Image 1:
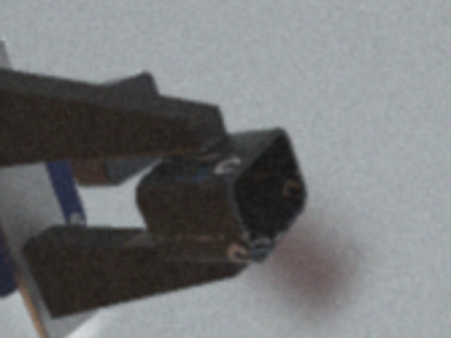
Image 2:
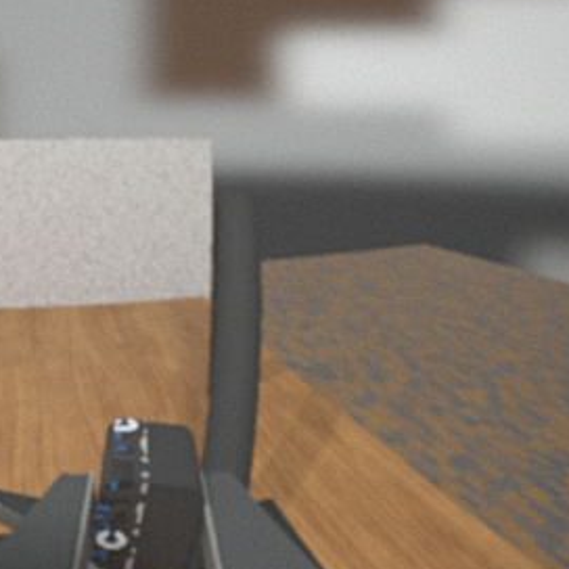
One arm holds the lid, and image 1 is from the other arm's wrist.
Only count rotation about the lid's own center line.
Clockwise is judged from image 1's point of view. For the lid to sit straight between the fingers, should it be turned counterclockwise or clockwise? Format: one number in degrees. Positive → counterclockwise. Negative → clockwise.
-8
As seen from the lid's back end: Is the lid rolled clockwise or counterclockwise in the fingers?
clockwise
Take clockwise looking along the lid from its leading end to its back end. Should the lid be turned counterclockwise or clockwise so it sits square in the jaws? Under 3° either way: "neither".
clockwise
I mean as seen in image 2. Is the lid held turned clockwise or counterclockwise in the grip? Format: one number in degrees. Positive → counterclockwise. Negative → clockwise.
-8
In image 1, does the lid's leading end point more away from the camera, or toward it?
toward
